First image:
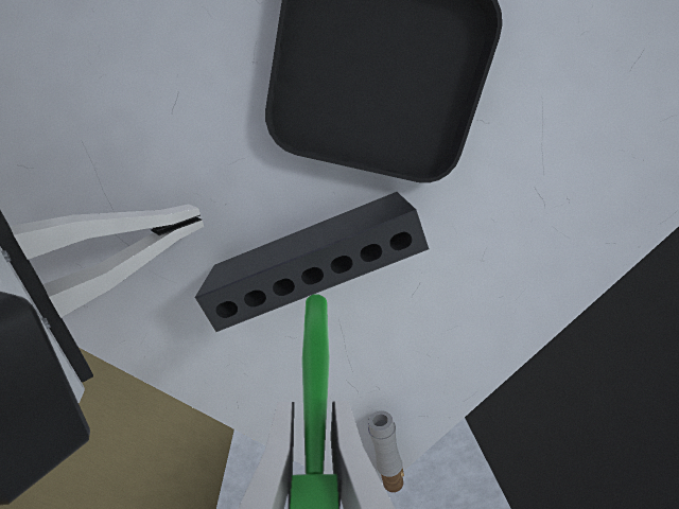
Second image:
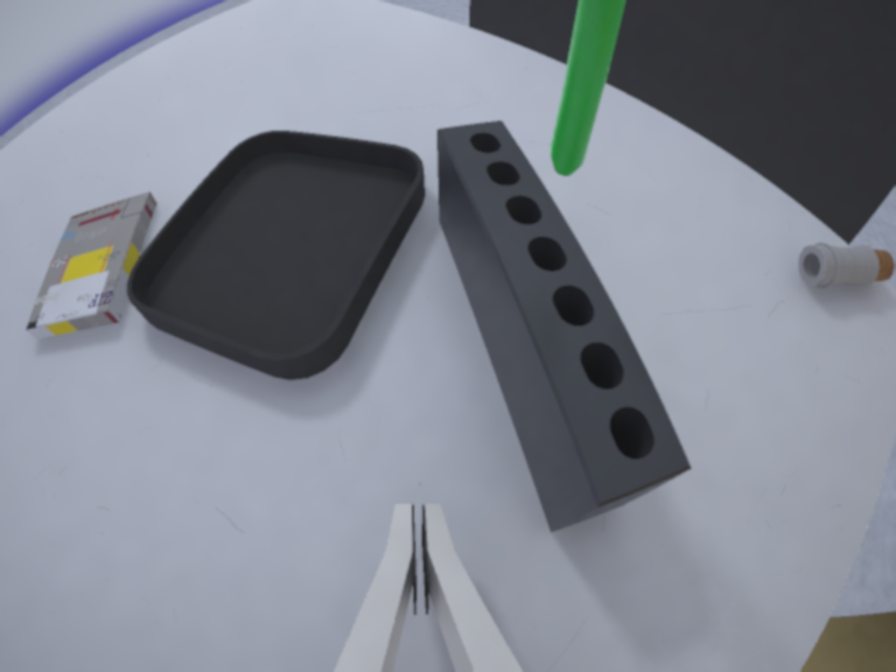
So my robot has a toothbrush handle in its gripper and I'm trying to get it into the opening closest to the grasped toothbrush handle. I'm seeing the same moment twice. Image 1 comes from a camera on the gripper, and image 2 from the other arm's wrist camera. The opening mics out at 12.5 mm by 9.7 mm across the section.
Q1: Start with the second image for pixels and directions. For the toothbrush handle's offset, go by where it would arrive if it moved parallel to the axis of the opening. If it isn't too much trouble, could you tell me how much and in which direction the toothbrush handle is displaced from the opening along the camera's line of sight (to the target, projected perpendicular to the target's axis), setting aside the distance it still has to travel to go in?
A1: 1.3 mm away from the camera
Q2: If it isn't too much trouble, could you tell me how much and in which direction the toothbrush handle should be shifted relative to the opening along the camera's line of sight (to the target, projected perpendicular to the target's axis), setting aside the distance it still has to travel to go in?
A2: 1.3 mm toward the camera
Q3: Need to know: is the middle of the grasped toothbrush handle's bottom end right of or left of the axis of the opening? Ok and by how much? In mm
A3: Left, 1.0 mm
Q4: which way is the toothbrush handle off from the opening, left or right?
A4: left
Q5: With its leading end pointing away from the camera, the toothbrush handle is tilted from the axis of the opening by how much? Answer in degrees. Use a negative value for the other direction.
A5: 1.4
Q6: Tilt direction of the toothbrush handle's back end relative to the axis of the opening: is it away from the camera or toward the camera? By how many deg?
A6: Toward, 1.4°
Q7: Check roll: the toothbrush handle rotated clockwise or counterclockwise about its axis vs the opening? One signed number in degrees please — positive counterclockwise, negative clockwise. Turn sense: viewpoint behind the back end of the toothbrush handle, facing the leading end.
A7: -24.3
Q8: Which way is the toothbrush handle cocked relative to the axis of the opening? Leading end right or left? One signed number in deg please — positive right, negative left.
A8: -1.1
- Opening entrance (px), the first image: [312, 275]
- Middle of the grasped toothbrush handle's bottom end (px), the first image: [316, 298]
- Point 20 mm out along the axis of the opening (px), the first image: [313, 292]
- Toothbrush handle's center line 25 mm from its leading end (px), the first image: [316, 326]
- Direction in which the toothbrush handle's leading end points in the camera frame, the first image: [-0.05, -0.37, 0.93]
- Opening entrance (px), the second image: [547, 253]
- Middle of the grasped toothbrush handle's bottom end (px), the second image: [563, 167]
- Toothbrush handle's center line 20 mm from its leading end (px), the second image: [581, 92]
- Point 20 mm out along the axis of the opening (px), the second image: [560, 198]
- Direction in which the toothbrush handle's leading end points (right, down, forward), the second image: [-0.01, 0.48, 0.88]
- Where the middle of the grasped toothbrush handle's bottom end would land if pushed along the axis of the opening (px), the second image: [544, 249]
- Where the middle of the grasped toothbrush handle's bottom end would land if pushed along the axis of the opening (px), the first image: [315, 274]
